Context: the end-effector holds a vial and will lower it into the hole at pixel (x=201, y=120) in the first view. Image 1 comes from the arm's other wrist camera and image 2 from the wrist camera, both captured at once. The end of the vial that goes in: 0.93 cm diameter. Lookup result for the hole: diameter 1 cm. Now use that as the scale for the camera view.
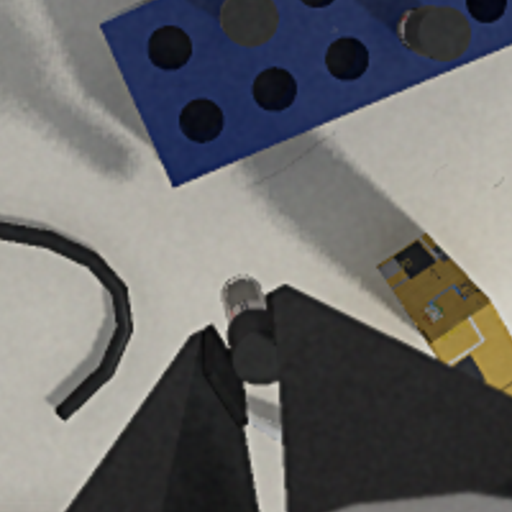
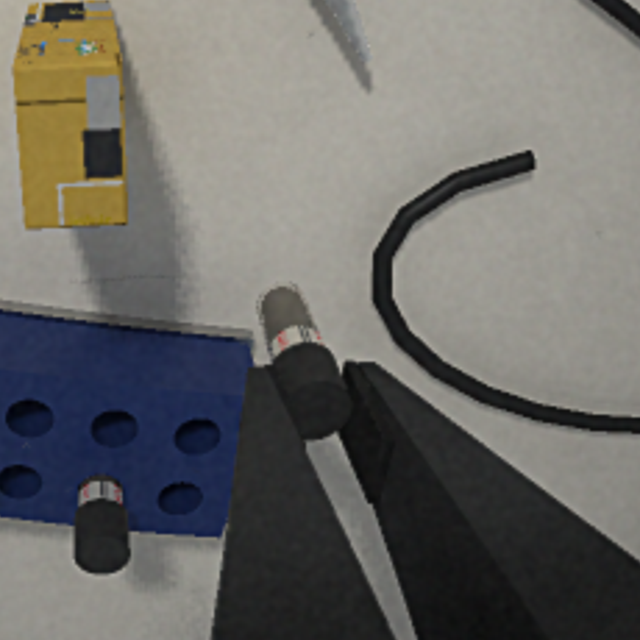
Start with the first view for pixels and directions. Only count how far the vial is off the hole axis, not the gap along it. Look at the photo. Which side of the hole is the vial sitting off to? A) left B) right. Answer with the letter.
B
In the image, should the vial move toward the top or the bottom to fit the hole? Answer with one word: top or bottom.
top
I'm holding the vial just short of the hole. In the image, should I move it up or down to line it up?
up
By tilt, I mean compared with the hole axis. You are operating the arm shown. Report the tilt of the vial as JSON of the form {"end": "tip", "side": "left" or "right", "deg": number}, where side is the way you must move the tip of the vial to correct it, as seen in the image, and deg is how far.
{"end": "tip", "side": "right", "deg": 3}
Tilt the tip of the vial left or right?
Right
